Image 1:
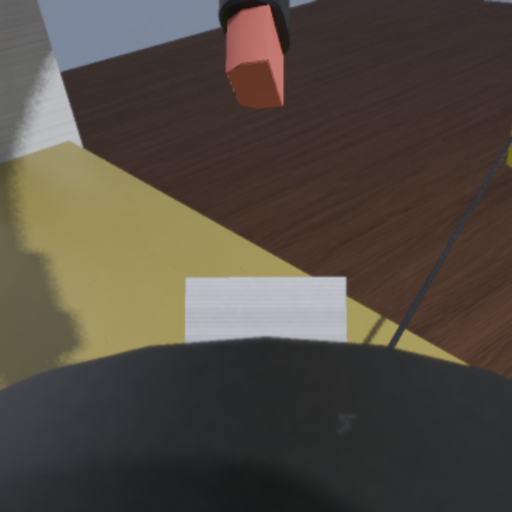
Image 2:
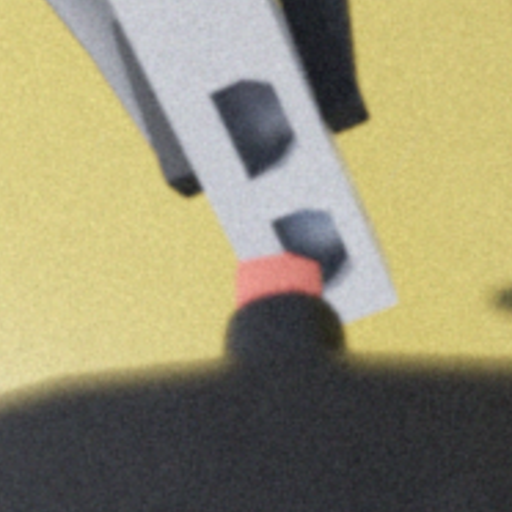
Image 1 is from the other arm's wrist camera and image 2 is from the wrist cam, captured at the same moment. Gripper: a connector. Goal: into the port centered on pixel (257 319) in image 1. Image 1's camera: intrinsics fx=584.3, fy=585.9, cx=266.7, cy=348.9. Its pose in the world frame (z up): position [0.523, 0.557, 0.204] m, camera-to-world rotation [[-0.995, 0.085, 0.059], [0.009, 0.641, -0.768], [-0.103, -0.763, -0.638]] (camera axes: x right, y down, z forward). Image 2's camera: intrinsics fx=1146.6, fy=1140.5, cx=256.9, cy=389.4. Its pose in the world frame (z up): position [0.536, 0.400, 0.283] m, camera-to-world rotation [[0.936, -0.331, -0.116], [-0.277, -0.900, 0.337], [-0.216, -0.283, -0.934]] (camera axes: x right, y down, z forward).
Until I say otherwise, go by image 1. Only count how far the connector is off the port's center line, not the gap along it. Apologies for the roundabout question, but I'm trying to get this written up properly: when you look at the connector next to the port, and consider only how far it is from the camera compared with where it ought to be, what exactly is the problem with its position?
It's too far from the camera
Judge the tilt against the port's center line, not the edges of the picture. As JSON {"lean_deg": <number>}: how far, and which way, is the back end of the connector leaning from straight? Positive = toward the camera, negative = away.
{"lean_deg": -3.4}
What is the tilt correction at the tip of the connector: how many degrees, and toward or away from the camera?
3.4° away from the camera
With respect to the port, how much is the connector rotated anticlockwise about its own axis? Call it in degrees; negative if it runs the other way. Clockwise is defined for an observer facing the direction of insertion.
-12.3
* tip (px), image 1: (254, 87)
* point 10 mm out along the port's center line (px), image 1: (257, 257)
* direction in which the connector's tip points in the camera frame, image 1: [-0.01, 0.98, -0.19]
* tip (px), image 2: (287, 307)
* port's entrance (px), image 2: (257, 126)
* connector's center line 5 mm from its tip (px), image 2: (288, 332)
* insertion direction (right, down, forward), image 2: [0.01, -0.50, 0.87]
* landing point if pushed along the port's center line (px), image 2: (282, 170)
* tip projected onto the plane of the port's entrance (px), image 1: (254, 326)
